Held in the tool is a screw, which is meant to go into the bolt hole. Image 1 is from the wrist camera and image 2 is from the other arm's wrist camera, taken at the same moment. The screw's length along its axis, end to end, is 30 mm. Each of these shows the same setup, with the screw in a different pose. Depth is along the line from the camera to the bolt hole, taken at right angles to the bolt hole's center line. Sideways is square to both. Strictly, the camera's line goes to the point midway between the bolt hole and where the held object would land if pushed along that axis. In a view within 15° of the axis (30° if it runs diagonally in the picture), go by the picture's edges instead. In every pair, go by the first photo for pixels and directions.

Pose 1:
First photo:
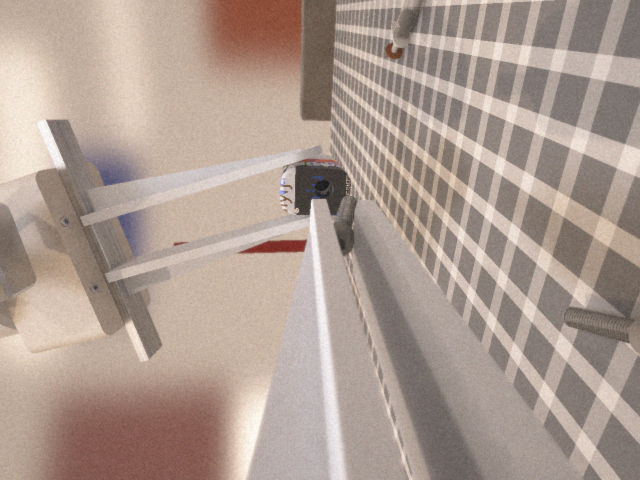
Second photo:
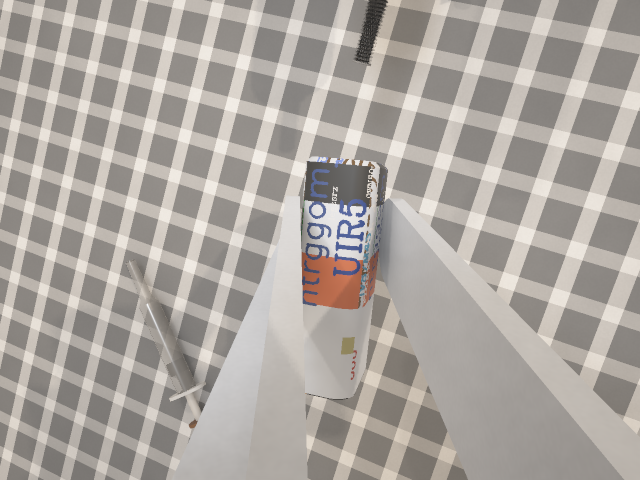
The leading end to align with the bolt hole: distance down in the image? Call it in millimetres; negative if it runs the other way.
0.0
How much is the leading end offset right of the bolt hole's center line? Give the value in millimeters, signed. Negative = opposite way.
7.3
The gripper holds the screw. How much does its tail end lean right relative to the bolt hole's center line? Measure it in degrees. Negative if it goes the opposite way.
-13

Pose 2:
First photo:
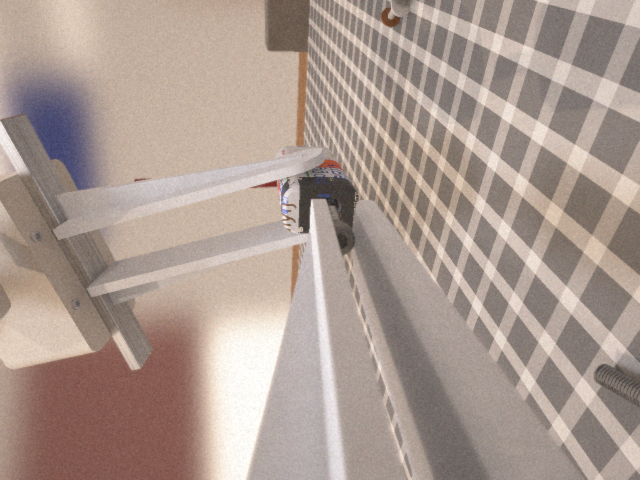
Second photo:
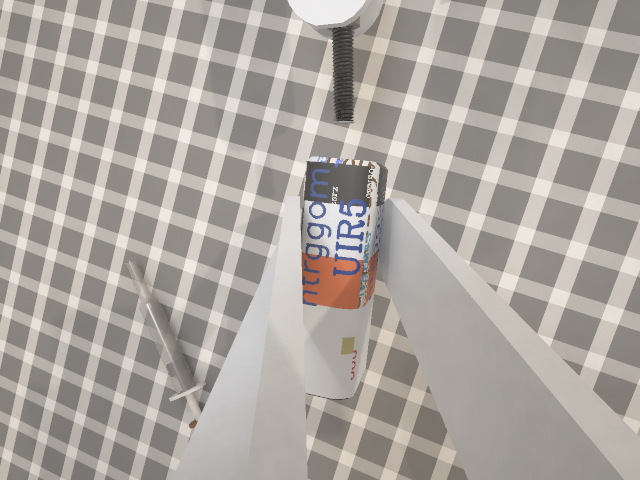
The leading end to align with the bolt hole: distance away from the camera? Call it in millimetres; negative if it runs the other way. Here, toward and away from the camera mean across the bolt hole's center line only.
2.1
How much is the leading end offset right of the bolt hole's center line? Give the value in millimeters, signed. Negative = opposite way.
-0.4
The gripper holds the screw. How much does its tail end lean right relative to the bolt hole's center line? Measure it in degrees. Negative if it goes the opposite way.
-2

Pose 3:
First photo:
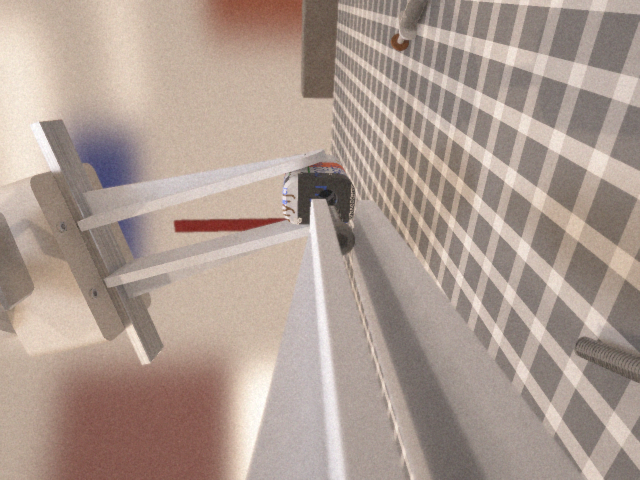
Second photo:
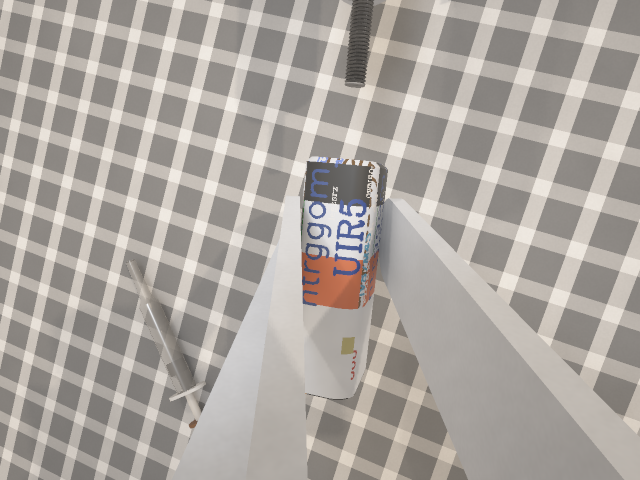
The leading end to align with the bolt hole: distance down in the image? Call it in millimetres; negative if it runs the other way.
0.0
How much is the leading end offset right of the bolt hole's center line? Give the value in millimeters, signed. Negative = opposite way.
0.0
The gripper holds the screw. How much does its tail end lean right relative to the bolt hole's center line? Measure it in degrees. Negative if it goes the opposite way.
0

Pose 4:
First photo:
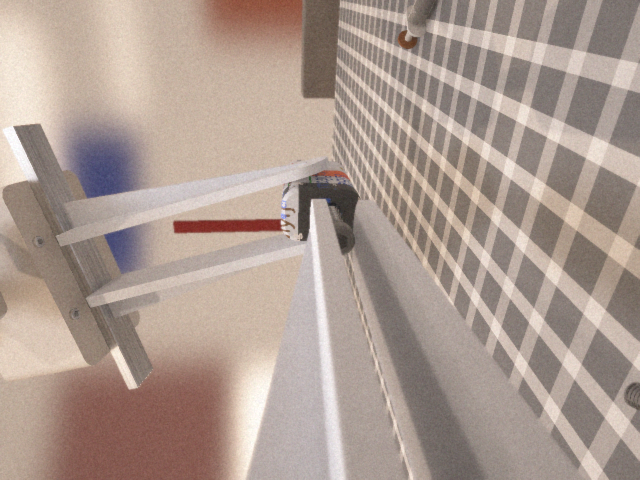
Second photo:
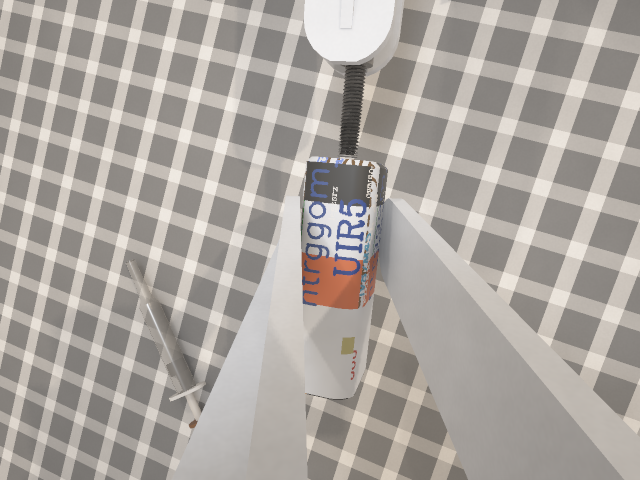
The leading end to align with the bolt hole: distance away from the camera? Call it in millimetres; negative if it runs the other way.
0.1
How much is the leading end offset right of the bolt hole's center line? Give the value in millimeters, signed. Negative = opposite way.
0.0

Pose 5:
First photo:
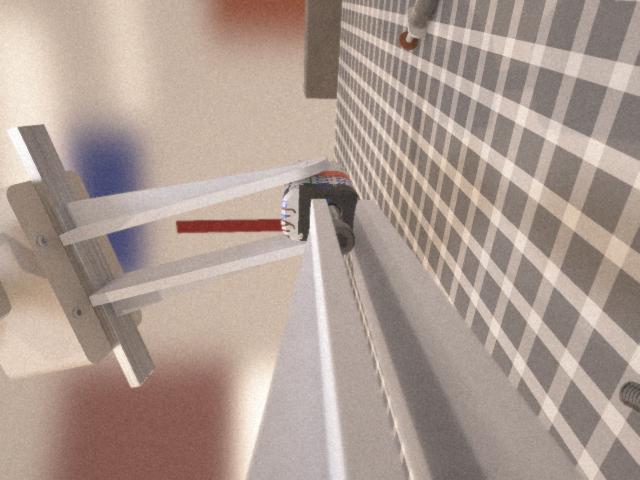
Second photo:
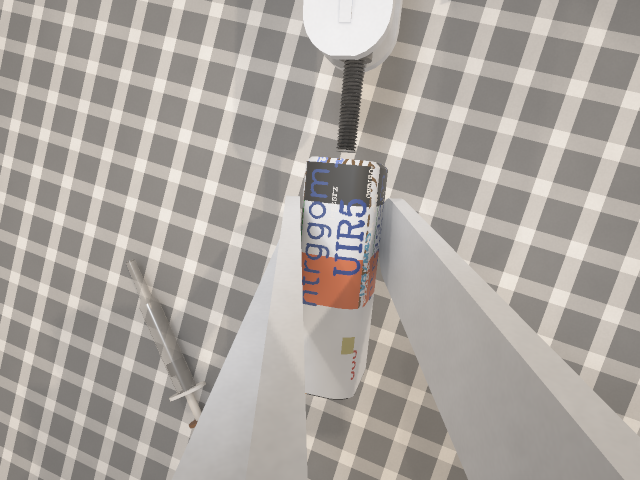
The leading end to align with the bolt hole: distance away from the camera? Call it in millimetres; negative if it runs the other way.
0.7
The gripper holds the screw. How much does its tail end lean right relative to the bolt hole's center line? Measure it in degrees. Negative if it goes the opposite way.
0

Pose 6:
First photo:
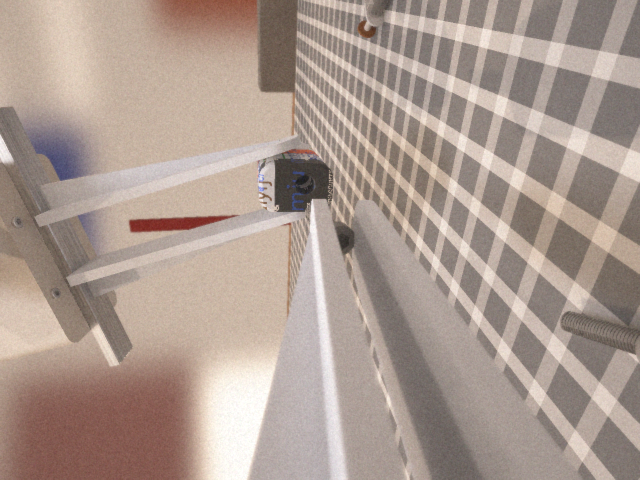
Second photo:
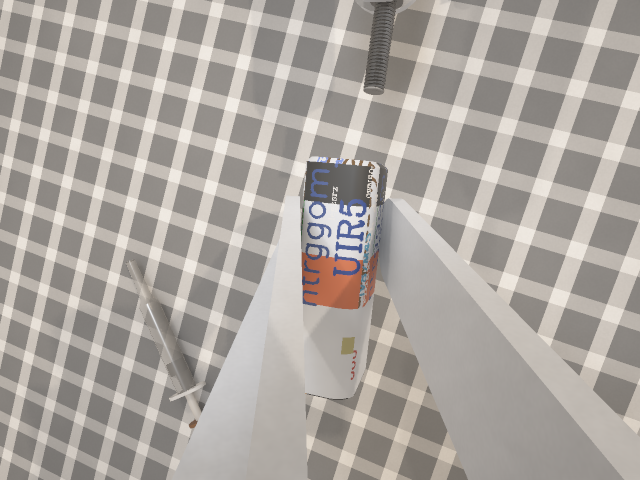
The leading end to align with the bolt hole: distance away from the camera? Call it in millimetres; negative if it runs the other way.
-5.0
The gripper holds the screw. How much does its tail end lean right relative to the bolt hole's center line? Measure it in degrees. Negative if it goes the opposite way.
7
